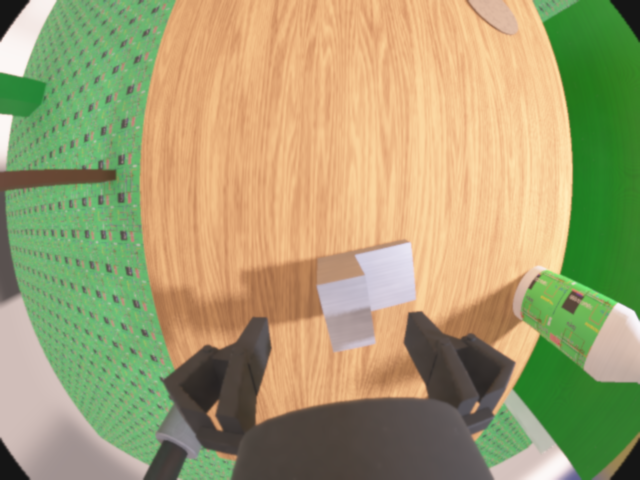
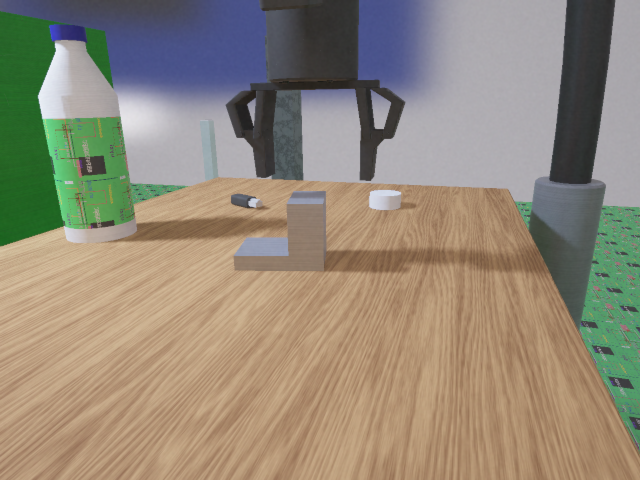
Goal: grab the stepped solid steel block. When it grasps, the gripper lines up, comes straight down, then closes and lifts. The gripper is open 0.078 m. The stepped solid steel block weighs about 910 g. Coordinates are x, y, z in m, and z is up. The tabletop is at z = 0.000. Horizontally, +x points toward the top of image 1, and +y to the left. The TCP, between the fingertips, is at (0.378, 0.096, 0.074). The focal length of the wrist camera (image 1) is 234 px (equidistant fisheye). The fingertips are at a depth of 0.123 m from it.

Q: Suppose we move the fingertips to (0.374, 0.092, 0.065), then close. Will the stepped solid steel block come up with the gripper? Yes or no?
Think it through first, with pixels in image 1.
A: Open fingertips: (280, 330) and (406, 325)
Their height above the table: 0.065 m
Way in: clear.
Between the pads: nothing. They close 0.008 m short of it.
Answer: No
